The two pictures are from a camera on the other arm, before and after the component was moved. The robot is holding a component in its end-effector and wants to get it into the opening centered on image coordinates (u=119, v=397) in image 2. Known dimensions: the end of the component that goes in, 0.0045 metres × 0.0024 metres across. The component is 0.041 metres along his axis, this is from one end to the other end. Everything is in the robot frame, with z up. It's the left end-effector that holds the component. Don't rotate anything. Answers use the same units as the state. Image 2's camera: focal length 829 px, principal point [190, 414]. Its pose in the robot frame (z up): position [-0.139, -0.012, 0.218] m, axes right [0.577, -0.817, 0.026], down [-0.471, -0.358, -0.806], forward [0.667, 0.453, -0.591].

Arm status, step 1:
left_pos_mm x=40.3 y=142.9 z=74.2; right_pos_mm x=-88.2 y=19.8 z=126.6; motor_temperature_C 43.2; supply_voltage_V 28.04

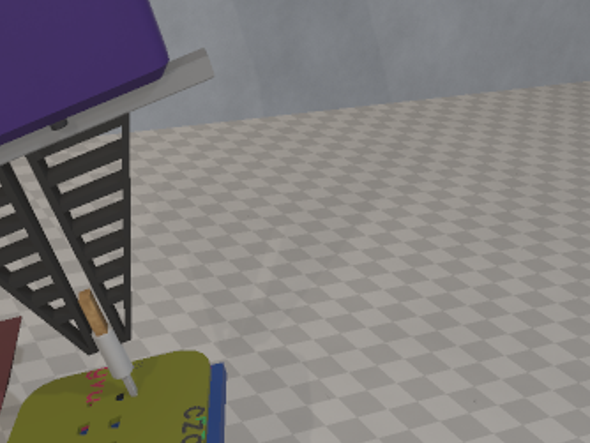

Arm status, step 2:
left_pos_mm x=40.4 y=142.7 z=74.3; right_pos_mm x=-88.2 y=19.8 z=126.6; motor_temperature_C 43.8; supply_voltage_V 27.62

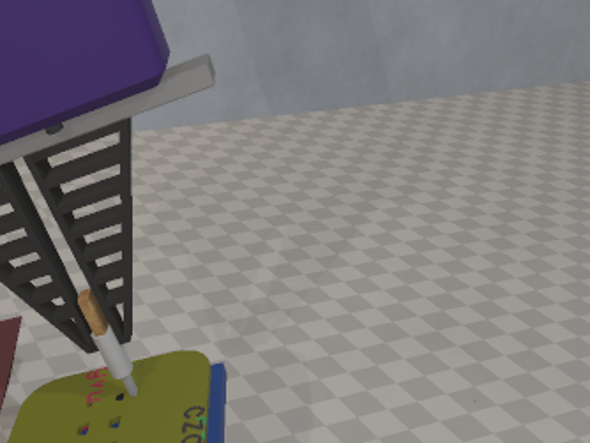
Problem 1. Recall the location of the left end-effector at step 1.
x=40.3 y=142.9 z=74.2
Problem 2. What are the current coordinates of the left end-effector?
x=40.4 y=142.7 z=74.3
